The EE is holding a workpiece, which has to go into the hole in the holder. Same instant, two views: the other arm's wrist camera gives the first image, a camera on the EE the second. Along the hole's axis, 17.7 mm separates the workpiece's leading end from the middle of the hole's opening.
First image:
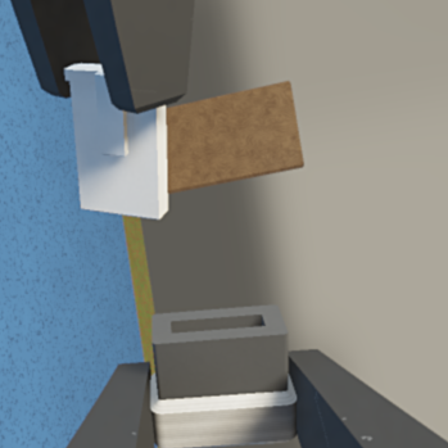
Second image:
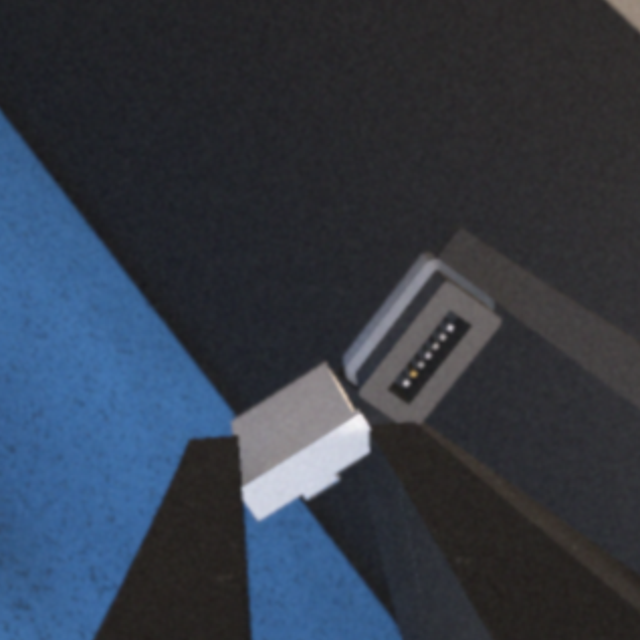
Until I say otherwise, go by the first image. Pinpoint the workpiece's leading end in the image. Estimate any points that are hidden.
(124, 210)
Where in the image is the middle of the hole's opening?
(217, 323)
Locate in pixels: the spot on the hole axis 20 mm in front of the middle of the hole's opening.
(211, 222)
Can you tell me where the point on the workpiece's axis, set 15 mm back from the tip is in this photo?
(120, 137)
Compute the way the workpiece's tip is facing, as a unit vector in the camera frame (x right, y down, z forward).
[0.04, 0.87, 0.49]
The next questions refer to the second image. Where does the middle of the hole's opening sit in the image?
(429, 358)
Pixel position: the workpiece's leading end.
(285, 403)
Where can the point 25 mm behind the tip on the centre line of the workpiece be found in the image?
(306, 460)
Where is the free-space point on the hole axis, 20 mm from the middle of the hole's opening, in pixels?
(446, 391)
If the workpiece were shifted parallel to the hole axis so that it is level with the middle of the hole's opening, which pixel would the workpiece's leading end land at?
(285, 373)
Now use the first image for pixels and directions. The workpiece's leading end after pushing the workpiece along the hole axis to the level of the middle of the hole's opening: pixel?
(133, 290)
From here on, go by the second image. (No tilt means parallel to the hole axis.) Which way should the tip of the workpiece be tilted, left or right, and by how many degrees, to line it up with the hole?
Right, 6 degrees
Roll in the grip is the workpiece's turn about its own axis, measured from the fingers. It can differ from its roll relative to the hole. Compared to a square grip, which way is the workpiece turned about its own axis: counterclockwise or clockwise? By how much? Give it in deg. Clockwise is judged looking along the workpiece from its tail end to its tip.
Counterclockwise, 28°
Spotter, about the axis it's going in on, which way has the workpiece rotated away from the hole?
Clockwise
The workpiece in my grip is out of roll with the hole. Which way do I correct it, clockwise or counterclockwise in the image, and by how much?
Counterclockwise, by 22°.
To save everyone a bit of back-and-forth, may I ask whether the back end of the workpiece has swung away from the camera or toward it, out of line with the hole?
Away
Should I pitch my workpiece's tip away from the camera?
Yes.
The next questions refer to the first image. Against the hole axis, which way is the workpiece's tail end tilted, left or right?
Right
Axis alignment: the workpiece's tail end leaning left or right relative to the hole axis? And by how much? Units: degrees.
Right, 4°
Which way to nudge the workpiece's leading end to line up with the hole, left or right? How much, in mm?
Right, 16.0 mm
